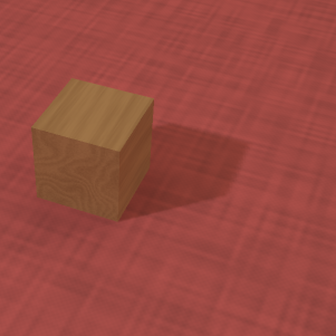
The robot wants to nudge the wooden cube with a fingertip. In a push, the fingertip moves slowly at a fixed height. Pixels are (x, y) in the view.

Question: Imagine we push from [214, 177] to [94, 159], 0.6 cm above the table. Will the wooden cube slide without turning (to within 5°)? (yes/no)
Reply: no
